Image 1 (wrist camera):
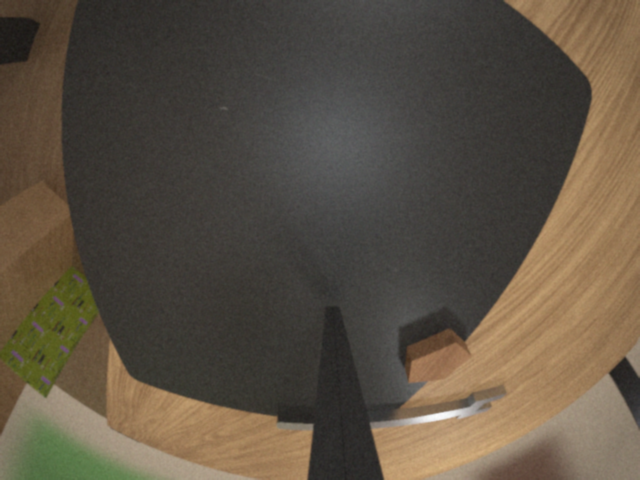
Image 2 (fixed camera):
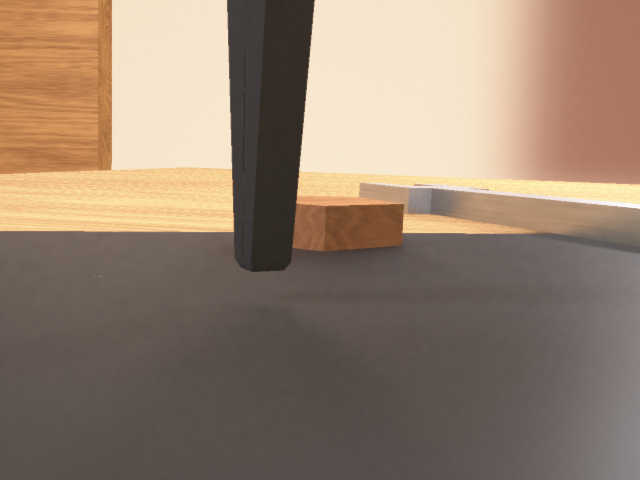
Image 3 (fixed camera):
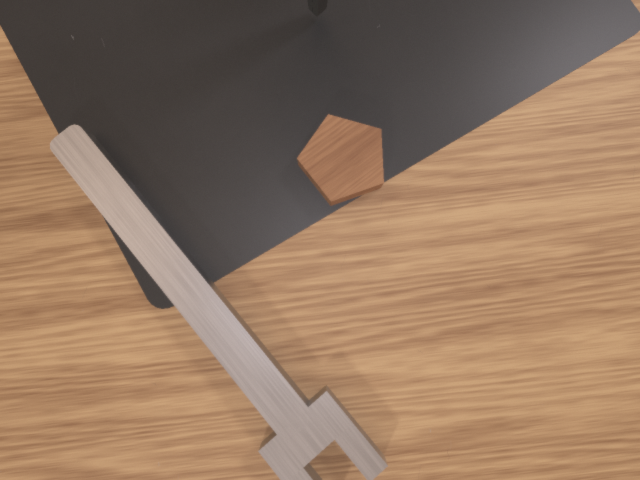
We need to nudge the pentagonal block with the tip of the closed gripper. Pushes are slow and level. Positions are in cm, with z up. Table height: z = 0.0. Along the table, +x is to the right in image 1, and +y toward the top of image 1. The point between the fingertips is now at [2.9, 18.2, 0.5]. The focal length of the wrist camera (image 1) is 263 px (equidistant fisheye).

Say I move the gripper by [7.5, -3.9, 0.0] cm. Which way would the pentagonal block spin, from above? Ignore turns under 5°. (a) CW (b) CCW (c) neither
a

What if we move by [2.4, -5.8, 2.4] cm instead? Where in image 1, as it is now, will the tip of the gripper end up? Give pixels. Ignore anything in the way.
[368, 396]

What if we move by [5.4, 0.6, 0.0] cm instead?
[430, 297]

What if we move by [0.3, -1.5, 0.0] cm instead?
[336, 328]

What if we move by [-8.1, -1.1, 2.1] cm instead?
[182, 346]

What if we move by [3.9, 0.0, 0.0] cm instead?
[403, 306]
